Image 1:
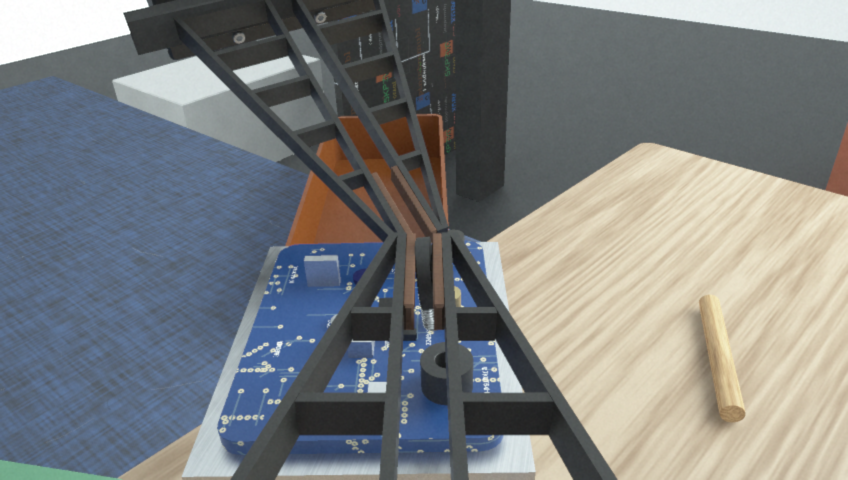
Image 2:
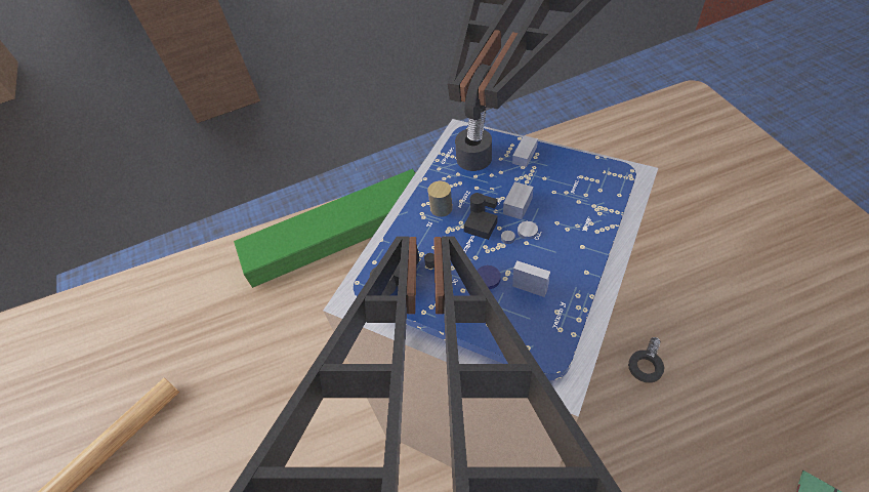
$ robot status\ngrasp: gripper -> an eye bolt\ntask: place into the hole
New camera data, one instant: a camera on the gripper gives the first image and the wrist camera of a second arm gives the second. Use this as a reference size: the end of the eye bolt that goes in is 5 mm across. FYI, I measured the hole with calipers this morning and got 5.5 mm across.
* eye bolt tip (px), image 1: [433, 323]
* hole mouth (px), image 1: [446, 359]
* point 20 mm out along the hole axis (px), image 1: [445, 289]
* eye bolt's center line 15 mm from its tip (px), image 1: [426, 275]
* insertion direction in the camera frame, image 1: [0.03, 0.85, 0.53]
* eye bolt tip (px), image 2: [474, 136]
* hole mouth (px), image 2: [473, 139]
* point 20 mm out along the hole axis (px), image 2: [471, 89]
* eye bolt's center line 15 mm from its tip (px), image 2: [480, 94]
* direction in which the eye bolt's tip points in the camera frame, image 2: [-0.03, 0.66, 0.75]
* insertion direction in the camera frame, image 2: [0.10, 0.61, 0.79]
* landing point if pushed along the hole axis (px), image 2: [475, 151]
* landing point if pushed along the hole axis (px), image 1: [434, 345]
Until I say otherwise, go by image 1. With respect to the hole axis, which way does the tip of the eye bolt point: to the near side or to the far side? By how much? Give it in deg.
7° to the far side
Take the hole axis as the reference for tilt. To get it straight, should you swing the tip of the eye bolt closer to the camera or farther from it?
closer
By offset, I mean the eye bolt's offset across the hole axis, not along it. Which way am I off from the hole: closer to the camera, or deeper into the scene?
Deeper into the scene.
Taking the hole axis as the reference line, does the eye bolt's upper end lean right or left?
left
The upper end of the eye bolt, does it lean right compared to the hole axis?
no
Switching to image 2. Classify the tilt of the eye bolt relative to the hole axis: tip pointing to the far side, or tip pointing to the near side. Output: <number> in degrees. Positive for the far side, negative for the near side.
-4
